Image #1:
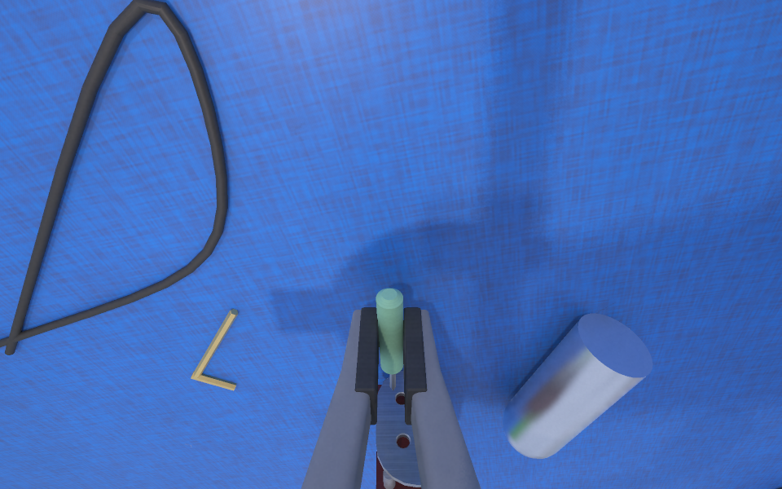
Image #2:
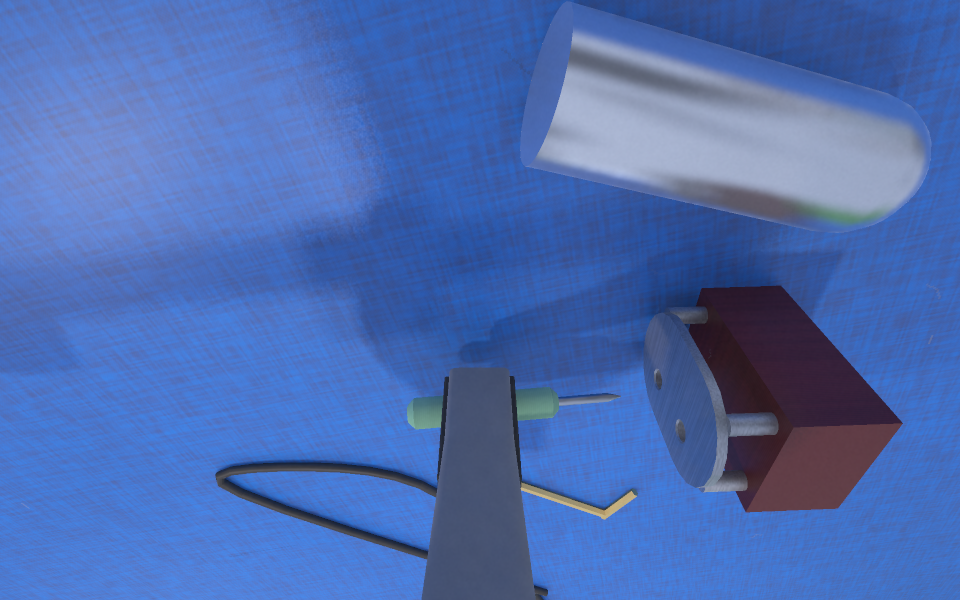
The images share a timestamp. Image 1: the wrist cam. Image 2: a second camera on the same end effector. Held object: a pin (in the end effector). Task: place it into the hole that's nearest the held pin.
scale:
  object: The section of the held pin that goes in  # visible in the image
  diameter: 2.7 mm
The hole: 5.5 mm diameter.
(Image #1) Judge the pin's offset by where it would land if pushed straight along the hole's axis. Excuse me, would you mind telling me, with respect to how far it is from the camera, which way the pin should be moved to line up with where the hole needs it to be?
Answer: Farther from the camera

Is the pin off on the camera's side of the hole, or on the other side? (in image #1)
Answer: the camera's side

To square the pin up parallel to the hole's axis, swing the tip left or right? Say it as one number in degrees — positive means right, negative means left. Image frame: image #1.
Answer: -1

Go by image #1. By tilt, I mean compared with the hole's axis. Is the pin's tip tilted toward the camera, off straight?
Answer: No.

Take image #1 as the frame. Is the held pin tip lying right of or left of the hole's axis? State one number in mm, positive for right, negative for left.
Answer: -3.8

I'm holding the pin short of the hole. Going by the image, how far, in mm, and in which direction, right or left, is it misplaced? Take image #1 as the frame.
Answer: 3.8 mm, left
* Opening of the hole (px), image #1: (401, 398)
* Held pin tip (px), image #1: (393, 390)
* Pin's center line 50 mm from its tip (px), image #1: (390, 318)
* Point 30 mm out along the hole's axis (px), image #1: (402, 359)
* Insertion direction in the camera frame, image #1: [0.00, 0.77, 0.64]
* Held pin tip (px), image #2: (620, 396)
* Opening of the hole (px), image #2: (657, 379)
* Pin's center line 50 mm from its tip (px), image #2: (451, 410)
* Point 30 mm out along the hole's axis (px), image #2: (556, 383)
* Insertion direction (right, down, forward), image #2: [1.00, -0.03, 0.02]
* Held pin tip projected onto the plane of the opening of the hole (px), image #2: (657, 394)
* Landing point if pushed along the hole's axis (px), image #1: (392, 403)

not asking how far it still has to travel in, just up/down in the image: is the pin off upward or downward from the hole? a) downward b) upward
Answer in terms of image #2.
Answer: a

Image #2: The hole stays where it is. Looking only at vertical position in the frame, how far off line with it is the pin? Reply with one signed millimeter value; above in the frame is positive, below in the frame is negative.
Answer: -4.5 mm
